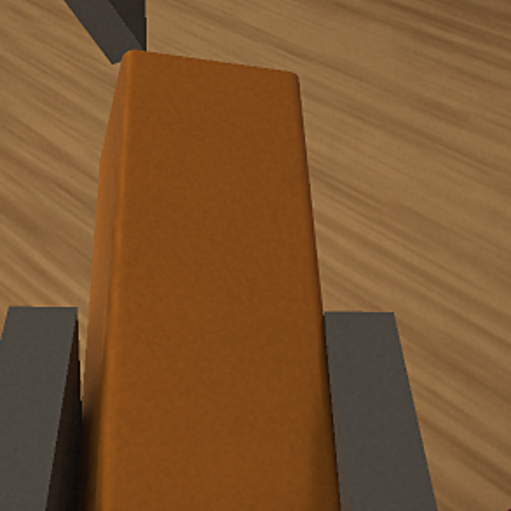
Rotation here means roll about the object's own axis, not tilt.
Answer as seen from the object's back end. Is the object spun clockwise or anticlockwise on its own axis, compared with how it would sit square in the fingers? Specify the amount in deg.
clockwise, 11°
